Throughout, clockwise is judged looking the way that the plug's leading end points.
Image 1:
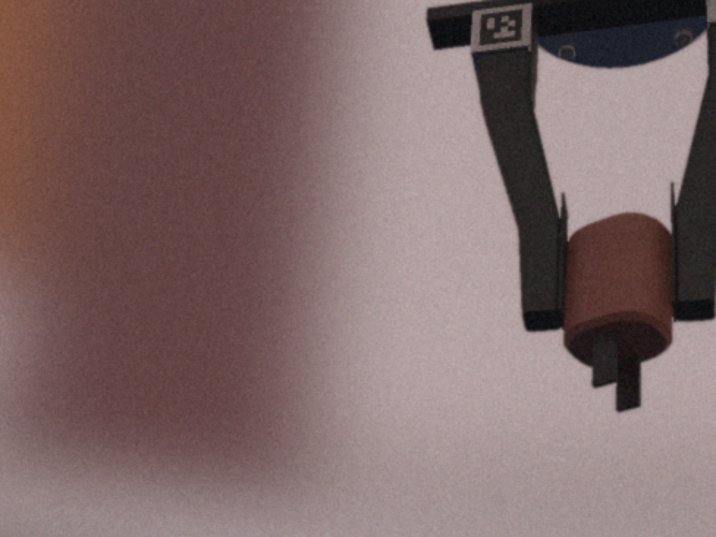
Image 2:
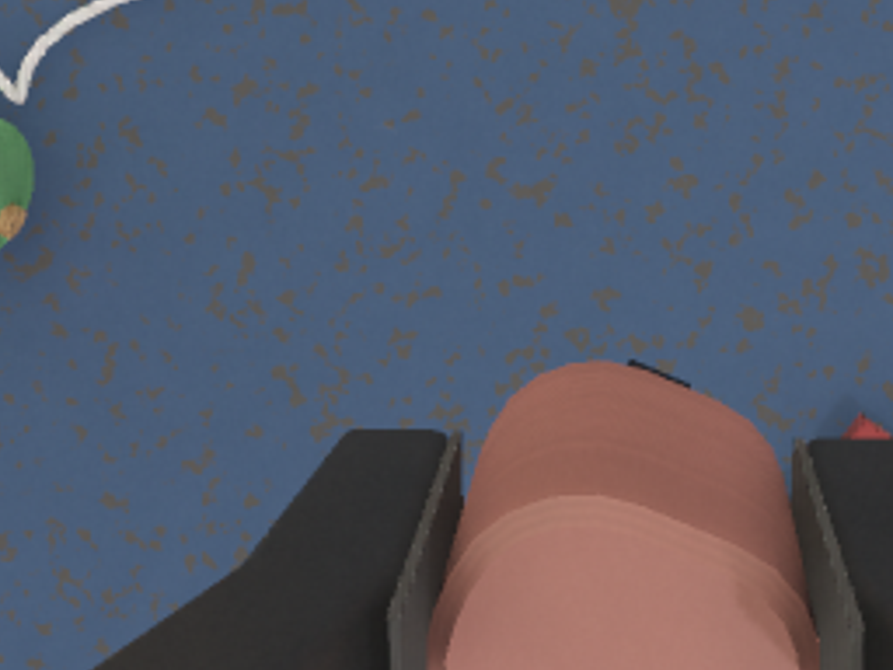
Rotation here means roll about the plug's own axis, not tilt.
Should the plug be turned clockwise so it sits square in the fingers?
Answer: no

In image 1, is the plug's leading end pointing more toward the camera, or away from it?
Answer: toward

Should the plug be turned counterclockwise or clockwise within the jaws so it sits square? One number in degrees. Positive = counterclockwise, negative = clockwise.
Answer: +23
